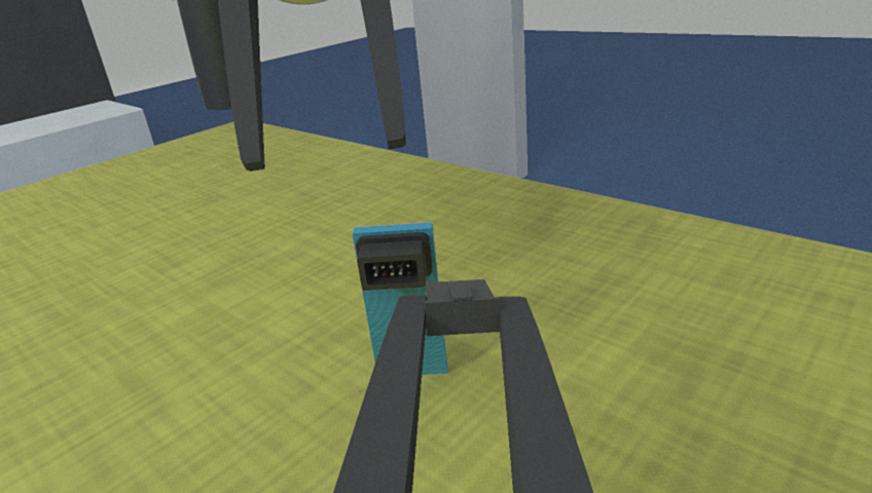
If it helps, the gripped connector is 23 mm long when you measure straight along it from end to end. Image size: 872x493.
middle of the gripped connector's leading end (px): (456, 294)
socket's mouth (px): (391, 272)
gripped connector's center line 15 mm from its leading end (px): (460, 308)
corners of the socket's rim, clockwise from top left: (363, 263), (416, 259), (419, 282), (367, 285)
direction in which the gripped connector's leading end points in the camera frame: [-0.05, -0.16, 0.99]
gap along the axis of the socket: 31 mm
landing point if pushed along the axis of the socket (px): (456, 246)
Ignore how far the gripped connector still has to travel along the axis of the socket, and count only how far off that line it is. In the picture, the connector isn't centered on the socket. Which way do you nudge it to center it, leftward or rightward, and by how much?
Leftward, 22 mm
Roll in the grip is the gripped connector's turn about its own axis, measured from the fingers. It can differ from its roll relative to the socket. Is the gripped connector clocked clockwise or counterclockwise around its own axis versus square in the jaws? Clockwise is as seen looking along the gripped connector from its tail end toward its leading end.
counterclockwise
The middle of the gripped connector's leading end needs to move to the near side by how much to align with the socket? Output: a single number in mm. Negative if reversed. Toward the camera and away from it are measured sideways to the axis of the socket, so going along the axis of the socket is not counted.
-14
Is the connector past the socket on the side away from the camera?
No
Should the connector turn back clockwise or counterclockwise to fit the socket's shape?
counterclockwise
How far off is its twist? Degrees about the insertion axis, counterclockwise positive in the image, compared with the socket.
-2.7
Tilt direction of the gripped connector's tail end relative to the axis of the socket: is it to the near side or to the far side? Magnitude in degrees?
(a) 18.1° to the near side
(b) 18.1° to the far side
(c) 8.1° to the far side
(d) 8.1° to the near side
a
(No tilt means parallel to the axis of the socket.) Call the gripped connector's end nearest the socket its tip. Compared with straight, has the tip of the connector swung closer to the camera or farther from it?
farther
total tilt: 18.3°
